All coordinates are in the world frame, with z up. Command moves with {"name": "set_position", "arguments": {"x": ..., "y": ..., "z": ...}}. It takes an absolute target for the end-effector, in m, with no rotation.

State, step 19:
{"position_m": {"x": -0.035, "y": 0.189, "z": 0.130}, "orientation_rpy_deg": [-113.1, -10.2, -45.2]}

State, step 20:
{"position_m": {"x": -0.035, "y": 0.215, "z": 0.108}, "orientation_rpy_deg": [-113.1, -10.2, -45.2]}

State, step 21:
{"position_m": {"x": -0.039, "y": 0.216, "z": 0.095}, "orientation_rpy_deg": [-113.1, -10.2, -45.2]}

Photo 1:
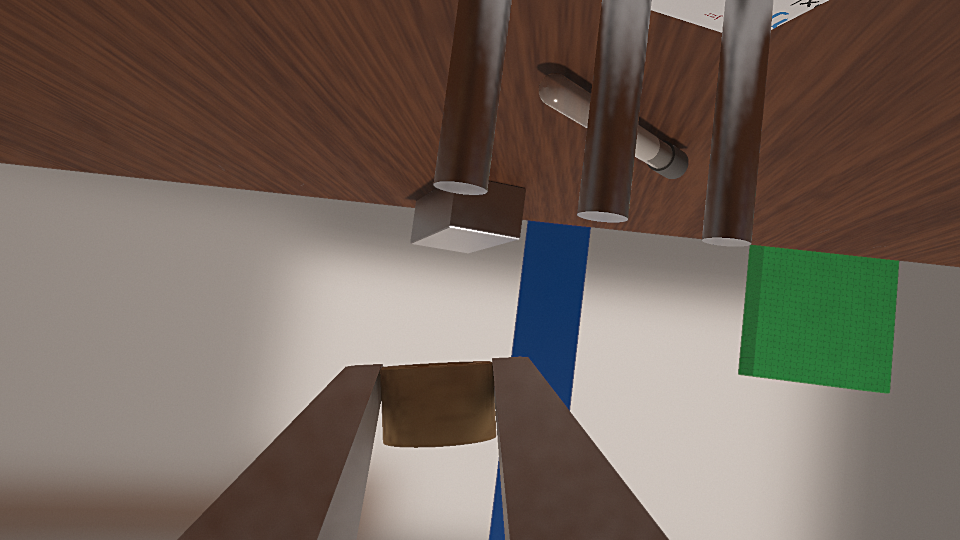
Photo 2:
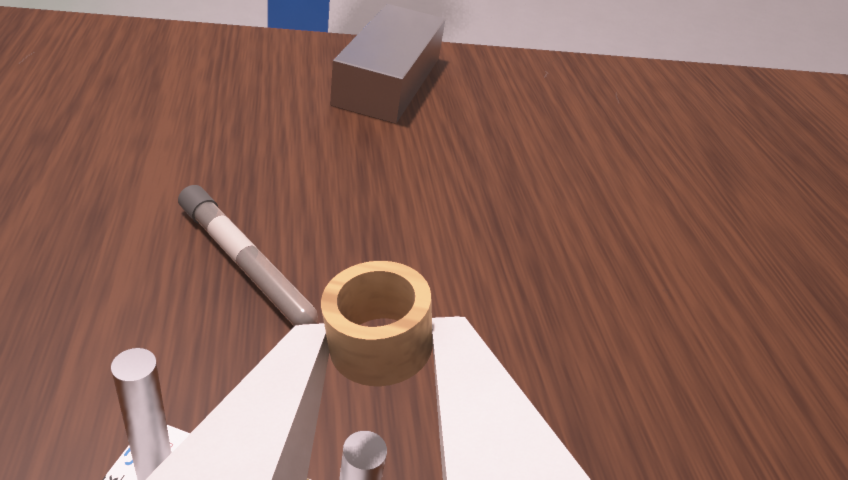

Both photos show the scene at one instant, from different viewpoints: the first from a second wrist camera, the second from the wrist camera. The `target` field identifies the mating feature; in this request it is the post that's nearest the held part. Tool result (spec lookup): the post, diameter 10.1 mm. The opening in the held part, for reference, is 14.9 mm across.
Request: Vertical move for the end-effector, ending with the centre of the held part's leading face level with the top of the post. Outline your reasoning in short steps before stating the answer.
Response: Now at {"x": -0.039, "y": 0.216, "z": 0.095}
Move by {"x": 0.000, "y": 0.000, "z": -0.033}
x: -0.039 + 0.000 = -0.039
y: 0.216 + 0.000 = 0.216
z: 0.095 - 0.033 = 0.062
Final answer: {"name": "set_position", "arguments": {"x": -0.039, "y": 0.216, "z": 0.062}}

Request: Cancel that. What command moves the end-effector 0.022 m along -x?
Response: {"name": "set_position", "arguments": {"x": -0.061, "y": 0.216, "z": 0.095}}

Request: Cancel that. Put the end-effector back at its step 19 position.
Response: {"name": "set_position", "arguments": {"x": -0.035, "y": 0.189, "z": 0.130}}
